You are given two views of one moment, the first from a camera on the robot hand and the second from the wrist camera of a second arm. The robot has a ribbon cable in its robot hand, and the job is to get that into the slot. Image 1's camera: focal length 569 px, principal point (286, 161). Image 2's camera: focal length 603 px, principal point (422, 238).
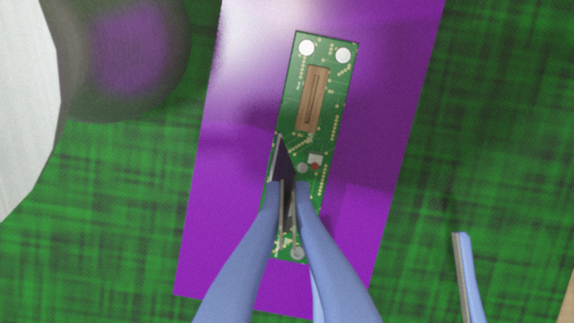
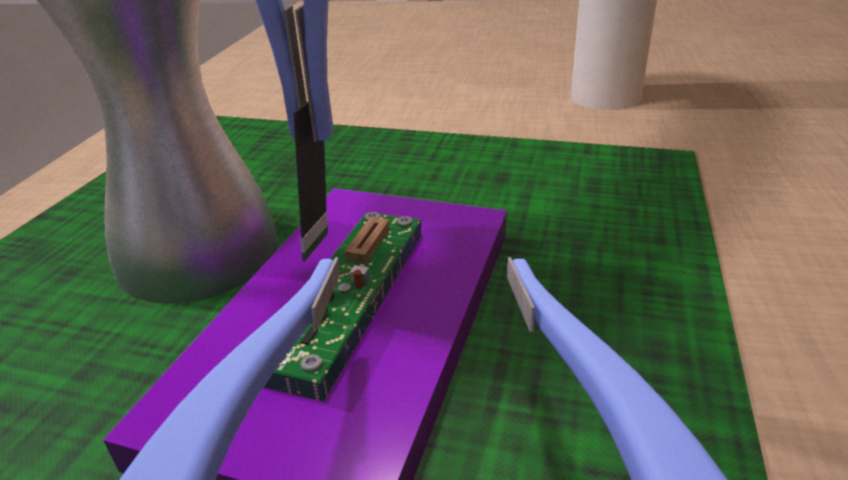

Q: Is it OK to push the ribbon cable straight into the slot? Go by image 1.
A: Not yet. Swing the ribbon cable's rear end 6.0° left, pivoting on its tip. Shift the ribbon cable 14.9 mm right and 20.3 mm up in the image. Then slide it straight in.
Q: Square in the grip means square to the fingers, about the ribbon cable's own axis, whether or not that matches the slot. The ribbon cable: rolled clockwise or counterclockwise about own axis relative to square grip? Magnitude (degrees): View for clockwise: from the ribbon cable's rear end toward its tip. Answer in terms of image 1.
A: Clockwise, 11.8°
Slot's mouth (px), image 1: (311, 99)
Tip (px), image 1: (274, 154)
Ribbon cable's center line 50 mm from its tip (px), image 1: (287, 197)
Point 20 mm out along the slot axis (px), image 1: (314, 108)
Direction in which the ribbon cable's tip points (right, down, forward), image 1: [-0.10, -0.28, 0.95]
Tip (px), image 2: (315, 247)
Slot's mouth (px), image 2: (367, 234)
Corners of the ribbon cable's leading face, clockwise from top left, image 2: (325, 233), (328, 233), (304, 261), (301, 261)
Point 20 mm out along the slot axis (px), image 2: (363, 190)
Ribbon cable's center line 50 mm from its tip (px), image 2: (309, 119)
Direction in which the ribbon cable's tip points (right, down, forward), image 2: [-0.06, 0.82, 0.57]
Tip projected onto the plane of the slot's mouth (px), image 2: (318, 263)
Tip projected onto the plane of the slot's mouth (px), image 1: (274, 149)
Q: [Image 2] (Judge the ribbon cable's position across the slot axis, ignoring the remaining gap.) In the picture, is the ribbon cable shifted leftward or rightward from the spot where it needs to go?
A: It's shifted leftward.
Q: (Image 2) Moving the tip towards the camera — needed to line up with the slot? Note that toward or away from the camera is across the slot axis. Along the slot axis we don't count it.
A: No
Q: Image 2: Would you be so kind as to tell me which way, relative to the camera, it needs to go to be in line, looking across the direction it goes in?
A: Away from the camera
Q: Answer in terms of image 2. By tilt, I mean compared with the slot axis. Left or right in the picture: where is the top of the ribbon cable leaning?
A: Right
